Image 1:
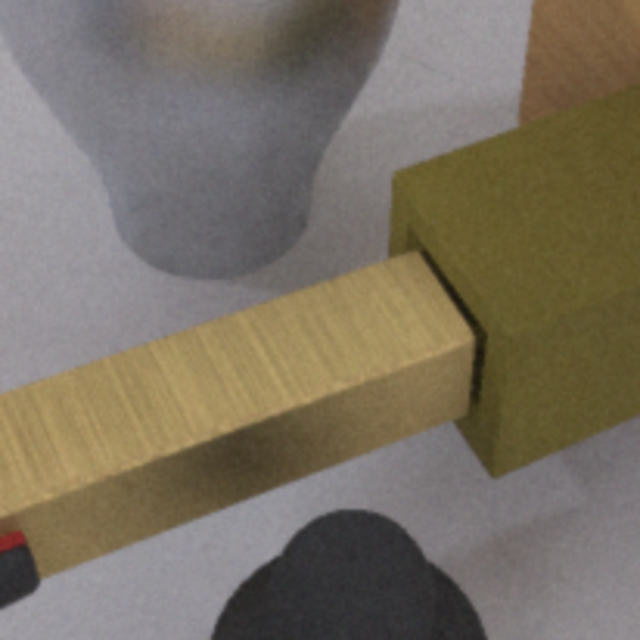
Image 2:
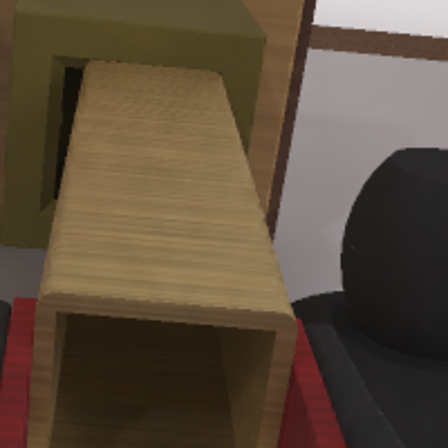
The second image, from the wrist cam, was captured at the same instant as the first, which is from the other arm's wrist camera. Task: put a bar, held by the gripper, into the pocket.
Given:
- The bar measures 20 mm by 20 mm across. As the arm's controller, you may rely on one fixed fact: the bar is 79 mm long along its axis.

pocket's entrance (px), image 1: (441, 328)
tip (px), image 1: (440, 332)
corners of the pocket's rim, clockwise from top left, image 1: (413, 239), (480, 333), (470, 415), (407, 324)
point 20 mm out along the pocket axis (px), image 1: (328, 374)
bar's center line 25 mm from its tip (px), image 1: (292, 387)
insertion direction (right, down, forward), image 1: [0.88, -0.32, 0.35]
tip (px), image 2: (147, 132)
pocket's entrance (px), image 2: (127, 145)
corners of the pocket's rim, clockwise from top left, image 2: (64, 69), (206, 84), (187, 216), (53, 203)
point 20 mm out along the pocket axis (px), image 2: (131, 190)
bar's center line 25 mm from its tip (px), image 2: (149, 188)
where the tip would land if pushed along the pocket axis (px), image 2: (146, 129)
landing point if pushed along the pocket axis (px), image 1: (450, 328)
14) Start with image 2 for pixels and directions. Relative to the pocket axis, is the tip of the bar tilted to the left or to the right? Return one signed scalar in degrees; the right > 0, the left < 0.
2
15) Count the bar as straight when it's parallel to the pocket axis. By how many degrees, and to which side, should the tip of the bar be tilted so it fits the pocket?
2° to the left
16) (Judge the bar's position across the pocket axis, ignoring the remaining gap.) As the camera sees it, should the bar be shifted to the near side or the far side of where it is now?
the far side
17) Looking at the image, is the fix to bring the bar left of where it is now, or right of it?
The fix is to bring it left.
